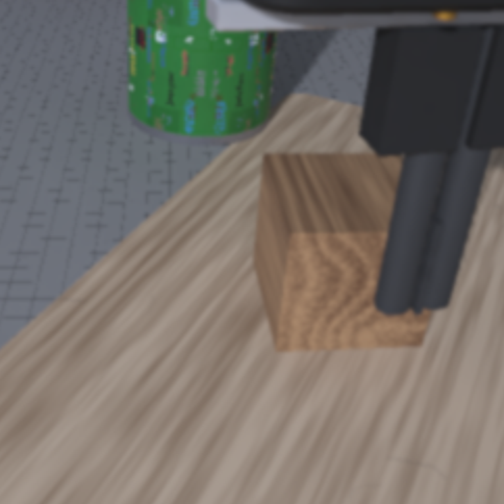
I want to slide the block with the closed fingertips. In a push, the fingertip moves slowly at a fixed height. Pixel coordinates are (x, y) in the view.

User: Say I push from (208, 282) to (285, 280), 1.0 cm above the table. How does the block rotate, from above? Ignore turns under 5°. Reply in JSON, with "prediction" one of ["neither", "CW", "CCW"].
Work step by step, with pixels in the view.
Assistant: In the view, it goes mostly right.
The center of mass is at (340, 247). Projected to the push's height, it's at (335, 277).
The push's line passes through the center of mass.
Pushing right, through the center of mass, slides it with almost no turn.
Answer: {"prediction": "neither"}
